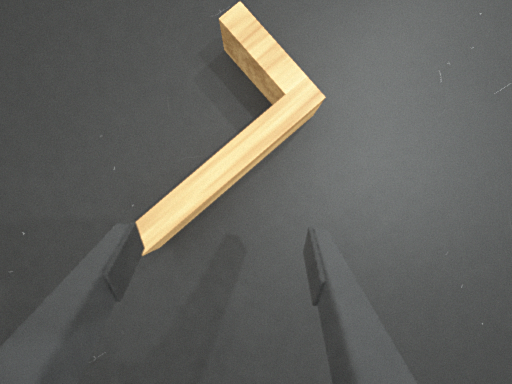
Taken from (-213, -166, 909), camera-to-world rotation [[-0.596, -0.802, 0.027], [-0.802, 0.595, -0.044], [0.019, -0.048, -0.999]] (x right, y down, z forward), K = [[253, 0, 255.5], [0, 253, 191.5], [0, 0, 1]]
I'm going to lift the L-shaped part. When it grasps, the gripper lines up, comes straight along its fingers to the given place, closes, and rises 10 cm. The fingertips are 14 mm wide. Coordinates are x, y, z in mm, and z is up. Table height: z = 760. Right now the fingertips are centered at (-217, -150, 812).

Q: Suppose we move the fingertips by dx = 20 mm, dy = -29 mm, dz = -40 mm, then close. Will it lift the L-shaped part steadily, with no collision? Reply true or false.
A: false

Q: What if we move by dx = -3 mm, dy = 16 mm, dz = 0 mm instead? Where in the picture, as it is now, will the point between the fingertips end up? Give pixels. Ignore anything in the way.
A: (194, 268)

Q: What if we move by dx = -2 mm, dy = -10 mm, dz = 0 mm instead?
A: (248, 226)
